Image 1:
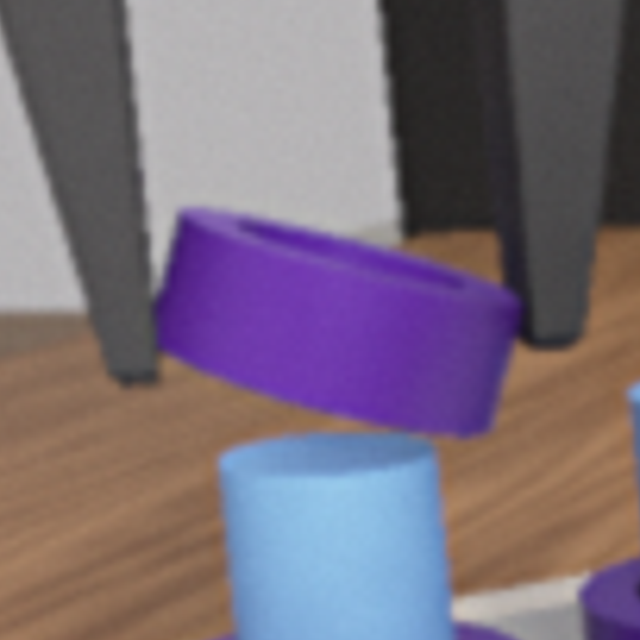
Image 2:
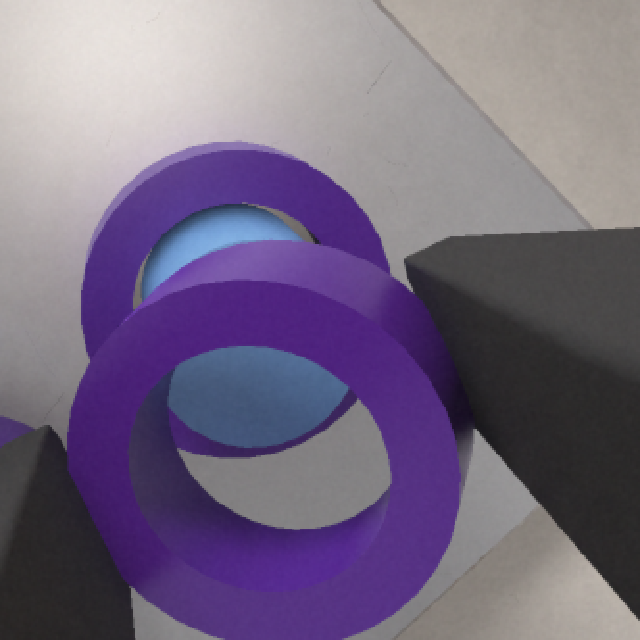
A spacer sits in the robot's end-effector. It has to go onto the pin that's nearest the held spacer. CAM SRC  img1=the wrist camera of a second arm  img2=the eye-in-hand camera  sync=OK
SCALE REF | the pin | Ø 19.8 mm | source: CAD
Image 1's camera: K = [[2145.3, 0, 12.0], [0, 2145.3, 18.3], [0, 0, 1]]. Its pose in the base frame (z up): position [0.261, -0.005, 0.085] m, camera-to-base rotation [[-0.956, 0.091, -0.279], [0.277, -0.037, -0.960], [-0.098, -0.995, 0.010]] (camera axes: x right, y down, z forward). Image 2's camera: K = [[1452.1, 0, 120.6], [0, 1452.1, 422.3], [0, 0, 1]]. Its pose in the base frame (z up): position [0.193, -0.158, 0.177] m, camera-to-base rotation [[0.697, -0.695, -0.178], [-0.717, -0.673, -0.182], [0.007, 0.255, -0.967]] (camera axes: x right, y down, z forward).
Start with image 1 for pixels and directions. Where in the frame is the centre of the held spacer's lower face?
[317, 381]

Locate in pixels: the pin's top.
[326, 453]

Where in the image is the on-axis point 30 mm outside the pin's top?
[294, 127]

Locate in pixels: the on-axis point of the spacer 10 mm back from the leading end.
[343, 278]

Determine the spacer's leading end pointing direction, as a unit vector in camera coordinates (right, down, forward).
[-0.24, 0.97, 0.03]

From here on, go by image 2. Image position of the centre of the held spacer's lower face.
[286, 418]

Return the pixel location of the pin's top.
[254, 345]

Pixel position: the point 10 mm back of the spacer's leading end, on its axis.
[262, 461]

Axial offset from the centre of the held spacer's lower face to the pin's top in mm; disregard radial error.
5.7 mm

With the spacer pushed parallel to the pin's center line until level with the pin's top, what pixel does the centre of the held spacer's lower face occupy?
[279, 402]

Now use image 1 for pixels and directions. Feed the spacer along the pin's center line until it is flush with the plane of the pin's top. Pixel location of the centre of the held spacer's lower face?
[323, 440]

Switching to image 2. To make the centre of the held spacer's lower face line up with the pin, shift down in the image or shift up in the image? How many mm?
5.5 mm up

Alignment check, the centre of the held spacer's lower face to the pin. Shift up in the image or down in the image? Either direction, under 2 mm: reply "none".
up

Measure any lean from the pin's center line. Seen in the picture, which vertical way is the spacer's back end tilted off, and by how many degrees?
Down, 8°

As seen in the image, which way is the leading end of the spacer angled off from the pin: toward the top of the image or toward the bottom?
top

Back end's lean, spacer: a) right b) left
b

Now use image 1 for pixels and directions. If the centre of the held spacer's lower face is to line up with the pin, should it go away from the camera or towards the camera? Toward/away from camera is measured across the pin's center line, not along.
towards

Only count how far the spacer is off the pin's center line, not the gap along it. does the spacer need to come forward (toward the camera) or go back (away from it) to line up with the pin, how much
forward, 6.0 mm
